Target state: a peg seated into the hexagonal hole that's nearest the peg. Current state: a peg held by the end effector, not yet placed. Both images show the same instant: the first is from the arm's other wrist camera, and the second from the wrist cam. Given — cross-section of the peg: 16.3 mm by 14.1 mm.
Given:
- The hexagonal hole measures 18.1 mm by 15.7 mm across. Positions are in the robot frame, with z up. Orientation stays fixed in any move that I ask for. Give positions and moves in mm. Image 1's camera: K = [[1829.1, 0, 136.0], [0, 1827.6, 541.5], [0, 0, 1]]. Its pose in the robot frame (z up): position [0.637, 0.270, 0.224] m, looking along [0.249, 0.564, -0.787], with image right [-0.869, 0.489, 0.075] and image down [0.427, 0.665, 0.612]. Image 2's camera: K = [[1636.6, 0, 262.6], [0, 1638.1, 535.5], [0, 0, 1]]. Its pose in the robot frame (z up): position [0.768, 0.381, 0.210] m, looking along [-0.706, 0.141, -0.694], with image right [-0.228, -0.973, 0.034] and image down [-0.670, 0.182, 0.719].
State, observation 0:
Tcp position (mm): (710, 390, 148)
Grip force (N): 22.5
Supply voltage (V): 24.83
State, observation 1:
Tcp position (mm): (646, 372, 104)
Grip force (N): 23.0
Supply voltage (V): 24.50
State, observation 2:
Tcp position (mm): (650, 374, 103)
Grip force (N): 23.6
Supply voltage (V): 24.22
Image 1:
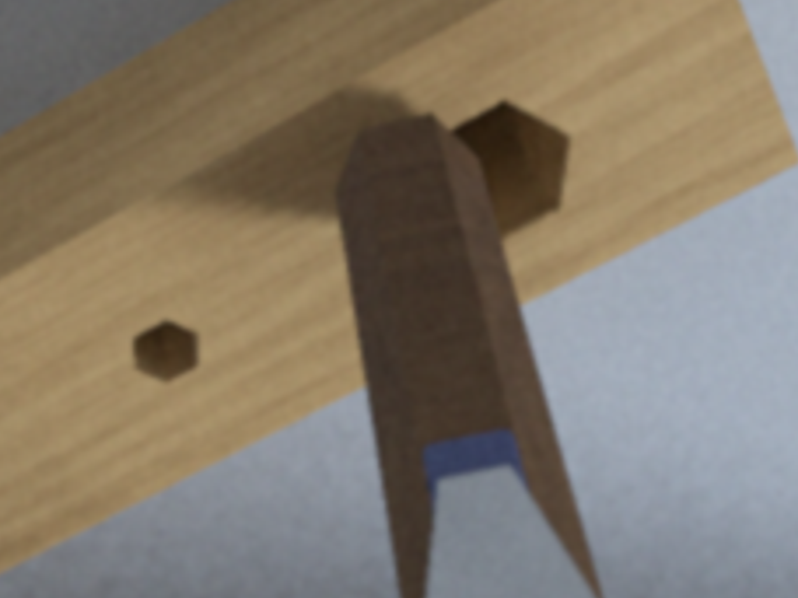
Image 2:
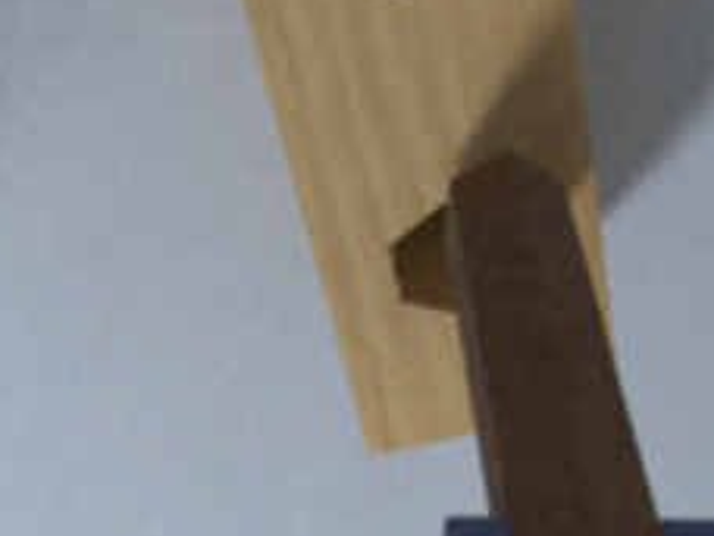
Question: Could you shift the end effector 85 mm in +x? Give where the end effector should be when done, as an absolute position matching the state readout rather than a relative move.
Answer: (735, 374, 103)
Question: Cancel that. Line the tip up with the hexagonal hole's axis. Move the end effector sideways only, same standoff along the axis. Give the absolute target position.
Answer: (641, 381, 103)
